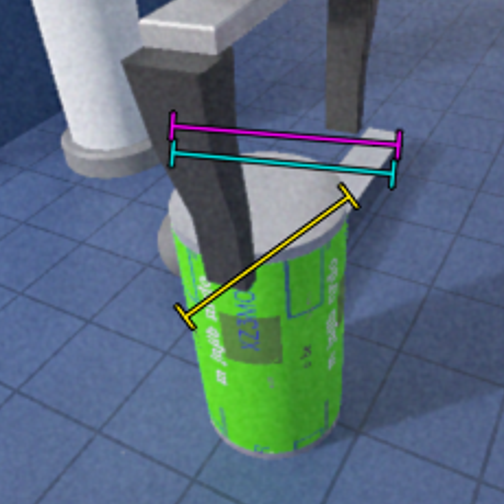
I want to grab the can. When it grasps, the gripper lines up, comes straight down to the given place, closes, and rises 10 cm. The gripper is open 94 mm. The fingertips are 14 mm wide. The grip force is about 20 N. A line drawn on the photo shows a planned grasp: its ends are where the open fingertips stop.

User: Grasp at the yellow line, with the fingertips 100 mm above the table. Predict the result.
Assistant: It's held firmly, and lifts cleanly.
